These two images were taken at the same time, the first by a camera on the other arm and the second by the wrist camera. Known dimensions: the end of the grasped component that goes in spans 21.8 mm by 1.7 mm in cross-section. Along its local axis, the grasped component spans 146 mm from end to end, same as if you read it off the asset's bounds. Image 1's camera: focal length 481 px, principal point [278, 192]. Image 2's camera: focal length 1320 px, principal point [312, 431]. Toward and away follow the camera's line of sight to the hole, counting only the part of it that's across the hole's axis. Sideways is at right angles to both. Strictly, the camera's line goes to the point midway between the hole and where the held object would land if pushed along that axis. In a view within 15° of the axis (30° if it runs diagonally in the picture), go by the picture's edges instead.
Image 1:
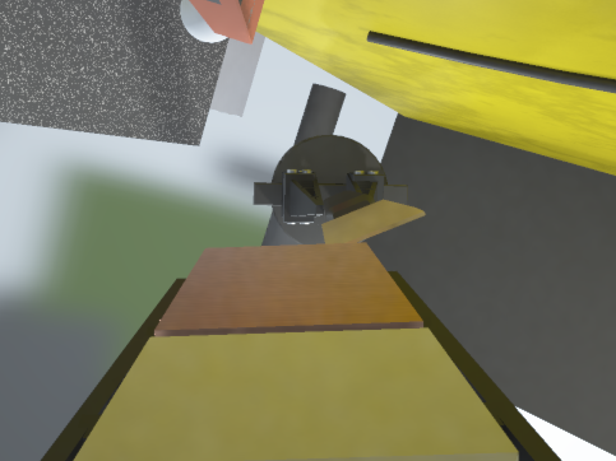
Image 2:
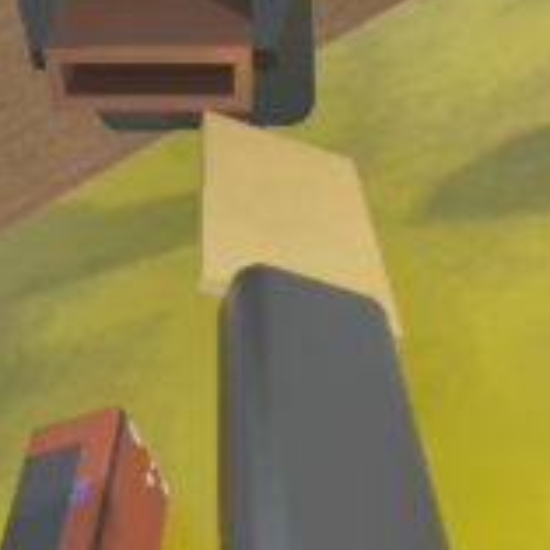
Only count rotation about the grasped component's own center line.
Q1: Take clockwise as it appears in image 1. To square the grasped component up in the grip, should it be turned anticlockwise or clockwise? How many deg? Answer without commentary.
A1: 23° clockwise
